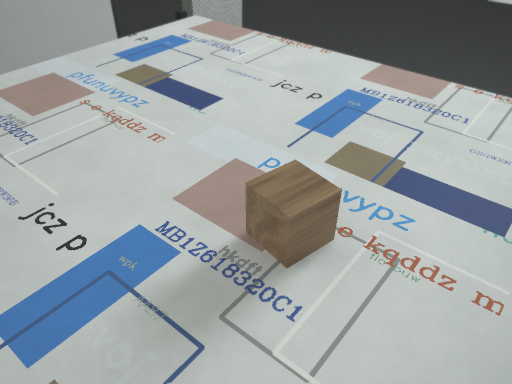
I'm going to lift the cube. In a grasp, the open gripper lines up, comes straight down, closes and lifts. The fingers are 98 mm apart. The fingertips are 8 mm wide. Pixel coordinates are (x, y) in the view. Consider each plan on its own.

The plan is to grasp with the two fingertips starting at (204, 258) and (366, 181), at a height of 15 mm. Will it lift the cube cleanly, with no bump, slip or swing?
Yes.

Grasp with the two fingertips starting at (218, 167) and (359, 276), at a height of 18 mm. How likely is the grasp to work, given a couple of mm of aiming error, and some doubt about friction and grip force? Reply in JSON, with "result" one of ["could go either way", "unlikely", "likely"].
{"result": "likely"}

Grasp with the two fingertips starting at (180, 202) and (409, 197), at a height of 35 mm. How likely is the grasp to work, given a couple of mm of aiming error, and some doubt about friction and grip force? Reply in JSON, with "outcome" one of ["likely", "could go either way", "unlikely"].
{"outcome": "unlikely"}

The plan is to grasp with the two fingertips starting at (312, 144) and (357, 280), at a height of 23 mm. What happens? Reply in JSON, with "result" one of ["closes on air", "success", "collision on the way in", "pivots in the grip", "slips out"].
{"result": "slips out"}

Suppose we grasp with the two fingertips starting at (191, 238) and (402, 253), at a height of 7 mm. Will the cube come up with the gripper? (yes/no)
no

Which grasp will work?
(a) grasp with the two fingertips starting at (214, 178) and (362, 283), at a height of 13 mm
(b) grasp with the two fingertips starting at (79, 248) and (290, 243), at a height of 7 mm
(a)
